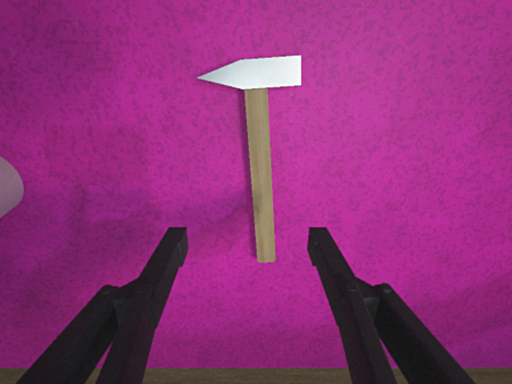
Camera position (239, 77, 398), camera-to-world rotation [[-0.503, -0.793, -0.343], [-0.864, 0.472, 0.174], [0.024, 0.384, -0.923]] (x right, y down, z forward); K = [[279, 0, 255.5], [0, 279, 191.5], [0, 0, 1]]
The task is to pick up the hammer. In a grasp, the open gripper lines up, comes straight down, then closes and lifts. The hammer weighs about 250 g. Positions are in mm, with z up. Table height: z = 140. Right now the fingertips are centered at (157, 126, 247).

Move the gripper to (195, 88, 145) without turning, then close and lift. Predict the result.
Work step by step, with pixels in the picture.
Open fingertips: (220, 127) and (304, 128)
Their height above the table: 5 mm
Way in: clear.
The fingers overlap it by 11 mm from their tips.
Width at the pads: 20 mm
Once gripped, the pads press on it head-on.
Weight: about 250 g
Center of mass: (258, 89), 33 mm horizontally from the middle of where it's gripped
The pads can hold that.
Answer: It's held firmly, and lifts cleanly.
